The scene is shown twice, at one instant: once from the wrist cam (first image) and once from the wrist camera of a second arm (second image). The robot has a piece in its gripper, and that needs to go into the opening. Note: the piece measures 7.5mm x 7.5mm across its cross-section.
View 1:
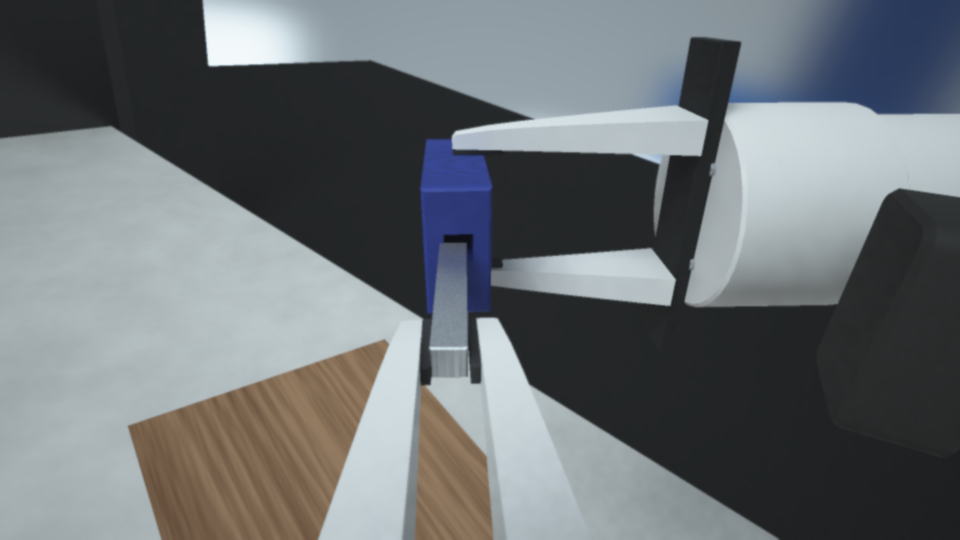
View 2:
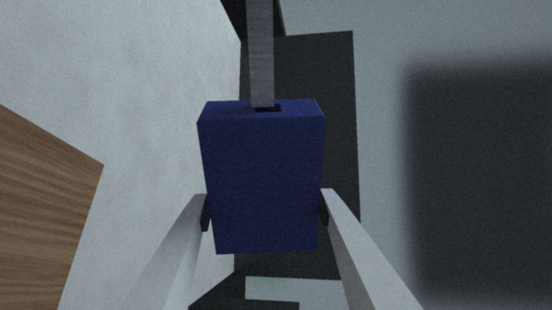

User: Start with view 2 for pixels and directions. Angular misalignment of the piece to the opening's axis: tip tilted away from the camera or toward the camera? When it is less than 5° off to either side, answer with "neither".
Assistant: neither

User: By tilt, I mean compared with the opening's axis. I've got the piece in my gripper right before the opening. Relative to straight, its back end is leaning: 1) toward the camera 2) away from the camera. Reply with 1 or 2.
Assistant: 2

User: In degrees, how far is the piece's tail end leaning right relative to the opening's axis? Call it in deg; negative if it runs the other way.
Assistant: 0

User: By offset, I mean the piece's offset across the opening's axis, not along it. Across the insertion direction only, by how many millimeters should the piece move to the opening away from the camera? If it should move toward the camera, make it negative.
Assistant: -1.5 mm

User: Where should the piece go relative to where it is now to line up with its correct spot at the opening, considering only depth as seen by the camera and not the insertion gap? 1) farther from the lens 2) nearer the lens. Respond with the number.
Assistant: 2
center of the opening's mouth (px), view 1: (458,247)
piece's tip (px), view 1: (453,254)
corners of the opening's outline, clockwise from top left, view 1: (443,234), (473,233), (473,260), (444,261)
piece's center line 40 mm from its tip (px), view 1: (450,336)
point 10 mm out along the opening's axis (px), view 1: (459,263)
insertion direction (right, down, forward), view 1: [-0.07, -0.46, 0.88]
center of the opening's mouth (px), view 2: (268,107)
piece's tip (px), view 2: (262,104)
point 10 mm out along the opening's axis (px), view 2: (267,77)
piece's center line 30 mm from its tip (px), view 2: (259,4)
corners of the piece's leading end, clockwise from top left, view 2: (252,101), (273,101), (274,107), (251,107)
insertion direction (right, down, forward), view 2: [0.01, 0.88, 0.48]
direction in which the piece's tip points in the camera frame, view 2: [0.01, 0.89, 0.45]
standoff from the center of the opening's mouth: 0.7 mm
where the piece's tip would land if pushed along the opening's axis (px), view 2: (262,106)
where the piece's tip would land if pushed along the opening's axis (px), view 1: (453,253)

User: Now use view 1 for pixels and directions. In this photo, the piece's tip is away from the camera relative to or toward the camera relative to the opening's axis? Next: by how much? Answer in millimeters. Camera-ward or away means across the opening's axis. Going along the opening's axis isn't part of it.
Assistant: away, 1.7 mm

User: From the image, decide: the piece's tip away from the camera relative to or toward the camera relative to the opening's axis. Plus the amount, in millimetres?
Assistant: away, 1.7 mm
